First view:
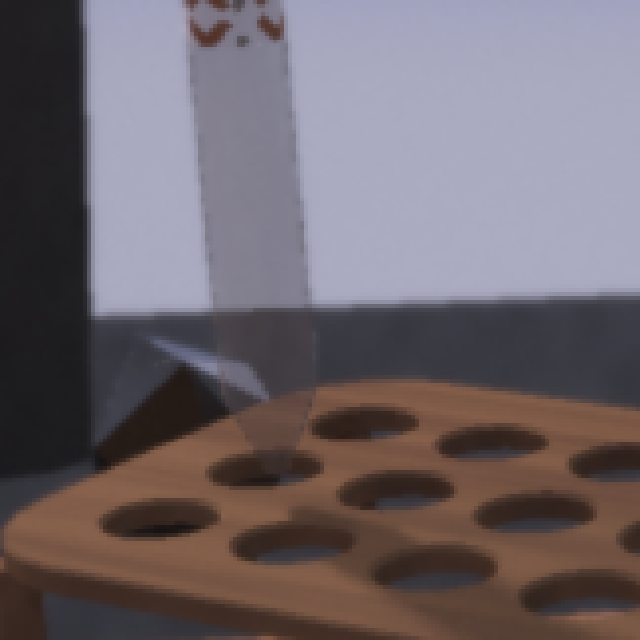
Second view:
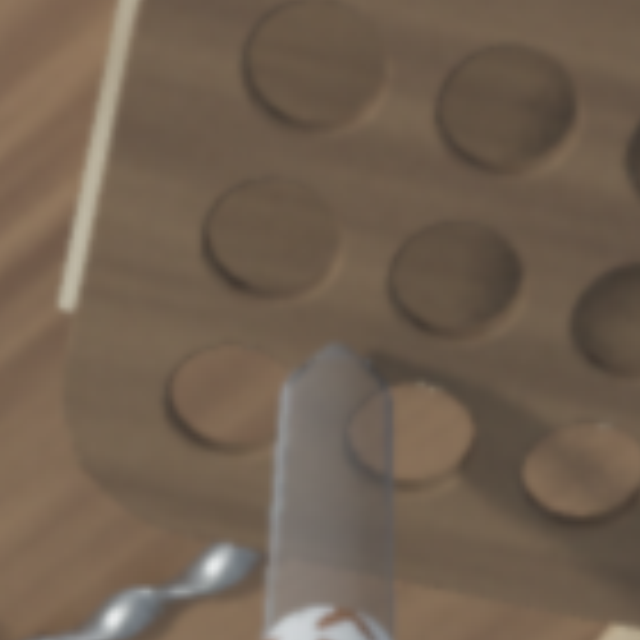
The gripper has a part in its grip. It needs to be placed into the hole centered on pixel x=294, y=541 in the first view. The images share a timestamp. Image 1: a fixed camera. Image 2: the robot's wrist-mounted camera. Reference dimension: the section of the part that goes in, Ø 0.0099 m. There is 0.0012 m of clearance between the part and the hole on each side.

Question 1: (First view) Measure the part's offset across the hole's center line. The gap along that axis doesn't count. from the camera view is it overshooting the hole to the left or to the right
to the left
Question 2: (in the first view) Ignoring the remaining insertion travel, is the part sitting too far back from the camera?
Yes.
